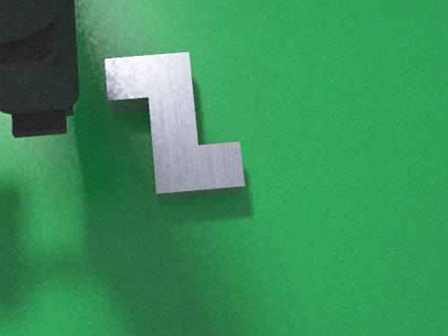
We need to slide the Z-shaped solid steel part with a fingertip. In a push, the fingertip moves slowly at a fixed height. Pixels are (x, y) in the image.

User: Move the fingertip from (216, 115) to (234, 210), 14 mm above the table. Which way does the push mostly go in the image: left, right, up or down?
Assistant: down

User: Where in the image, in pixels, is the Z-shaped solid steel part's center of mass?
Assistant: (173, 127)

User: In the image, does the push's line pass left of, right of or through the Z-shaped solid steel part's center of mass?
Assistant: Right of it

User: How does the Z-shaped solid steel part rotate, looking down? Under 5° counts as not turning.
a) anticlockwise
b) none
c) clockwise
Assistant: c
